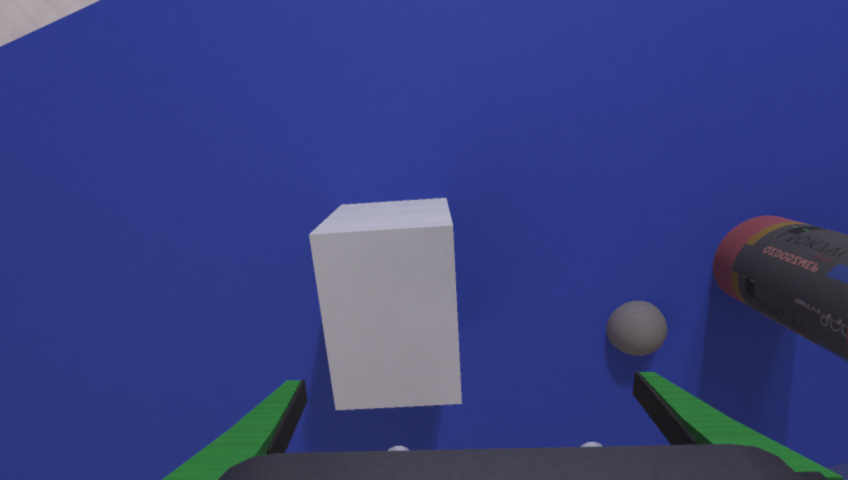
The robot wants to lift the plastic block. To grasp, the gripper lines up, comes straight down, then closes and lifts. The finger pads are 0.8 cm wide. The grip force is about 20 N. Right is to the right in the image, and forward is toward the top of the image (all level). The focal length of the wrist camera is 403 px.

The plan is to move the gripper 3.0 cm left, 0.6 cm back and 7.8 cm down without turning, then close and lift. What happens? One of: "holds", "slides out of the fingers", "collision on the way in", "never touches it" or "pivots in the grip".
holds

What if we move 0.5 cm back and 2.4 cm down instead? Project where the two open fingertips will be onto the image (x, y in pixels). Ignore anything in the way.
(326, 361) and (599, 354)

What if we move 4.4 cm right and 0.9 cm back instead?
(447, 415) and (771, 408)
